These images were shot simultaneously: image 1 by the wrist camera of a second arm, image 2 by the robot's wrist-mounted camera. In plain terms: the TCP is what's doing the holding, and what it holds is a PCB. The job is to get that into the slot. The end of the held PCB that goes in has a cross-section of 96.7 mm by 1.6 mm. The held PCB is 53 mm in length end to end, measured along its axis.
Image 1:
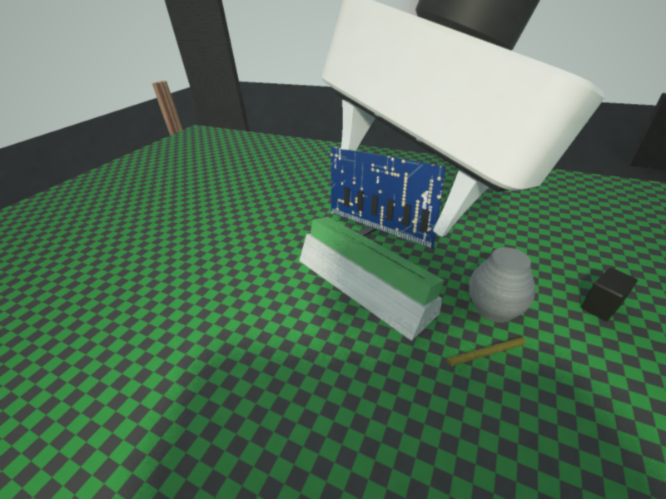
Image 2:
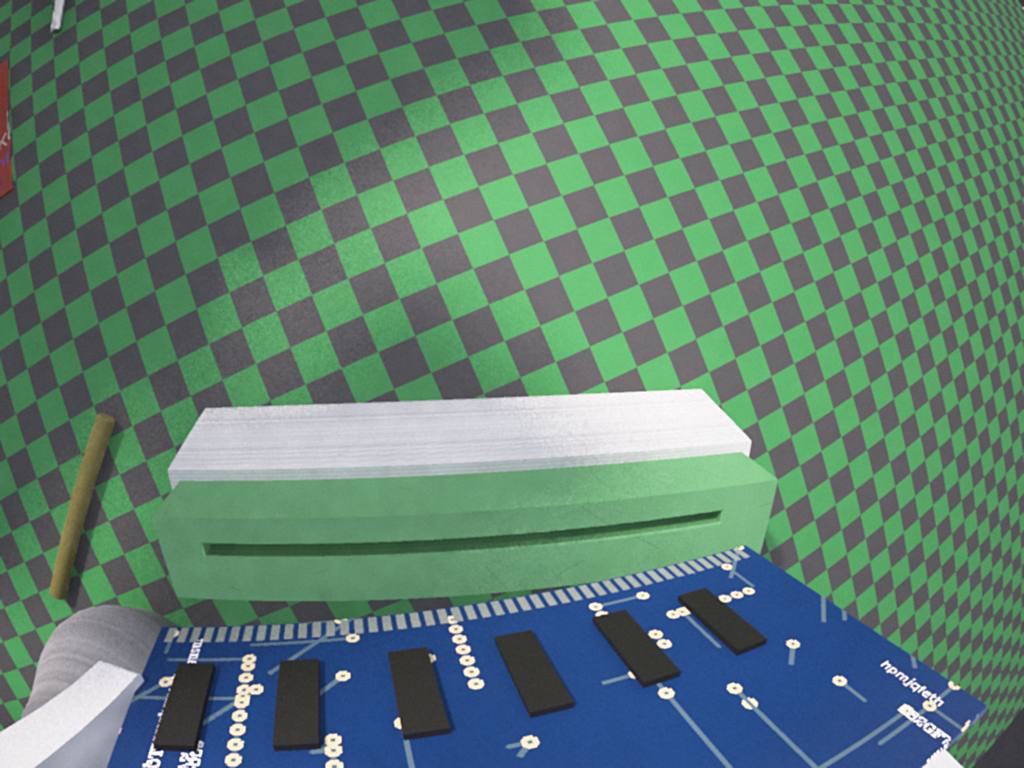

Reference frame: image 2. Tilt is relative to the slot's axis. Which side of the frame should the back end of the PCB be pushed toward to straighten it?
Left
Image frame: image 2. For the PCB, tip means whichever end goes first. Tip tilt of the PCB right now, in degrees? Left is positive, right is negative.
+8°
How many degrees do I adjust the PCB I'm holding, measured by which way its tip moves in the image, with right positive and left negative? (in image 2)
8°
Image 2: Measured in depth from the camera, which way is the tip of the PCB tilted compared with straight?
Away from the camera
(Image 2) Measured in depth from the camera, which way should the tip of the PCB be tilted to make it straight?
Toward the camera
